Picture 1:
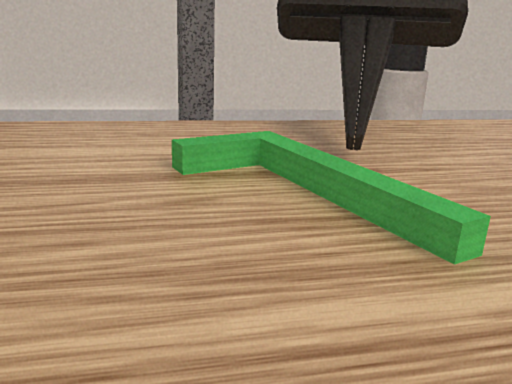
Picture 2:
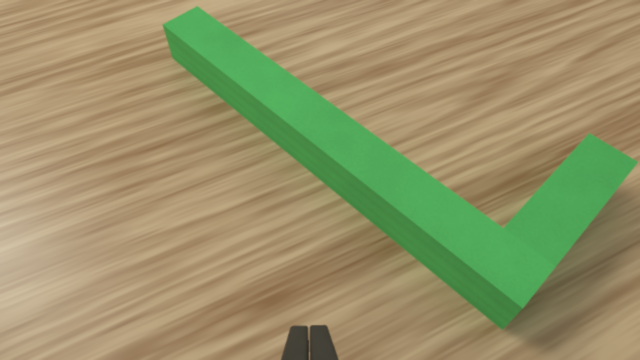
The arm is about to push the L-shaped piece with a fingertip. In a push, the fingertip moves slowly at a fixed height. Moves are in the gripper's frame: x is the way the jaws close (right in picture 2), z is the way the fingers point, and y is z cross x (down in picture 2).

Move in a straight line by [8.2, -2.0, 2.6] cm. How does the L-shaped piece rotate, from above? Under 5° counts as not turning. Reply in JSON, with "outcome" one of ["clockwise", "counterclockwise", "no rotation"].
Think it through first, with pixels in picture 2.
The push goes from [309, 349] to [571, 233].
In picture 2, it goes mostly right.
The center of mass is at [377, 155]. Projected to the push's height, it's at [378, 150].
The push's line passes below the center of mass.
Pushing right, below the center of mass, turns it counterclockwise.
Answer: {"outcome": "counterclockwise"}
